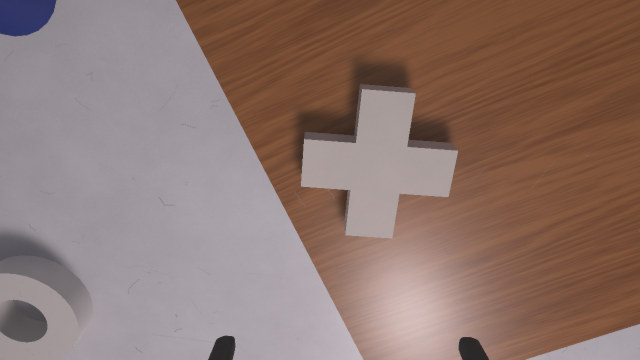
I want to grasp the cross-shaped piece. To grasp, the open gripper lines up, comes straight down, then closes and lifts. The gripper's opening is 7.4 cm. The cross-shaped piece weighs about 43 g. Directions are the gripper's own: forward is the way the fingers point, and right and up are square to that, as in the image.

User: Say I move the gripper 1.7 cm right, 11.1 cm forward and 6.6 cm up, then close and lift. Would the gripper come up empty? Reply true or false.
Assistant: true

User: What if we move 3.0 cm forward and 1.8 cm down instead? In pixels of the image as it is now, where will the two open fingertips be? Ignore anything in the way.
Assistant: [250, 323] and [431, 324]

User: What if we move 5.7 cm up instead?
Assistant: [221, 184] and [484, 185]
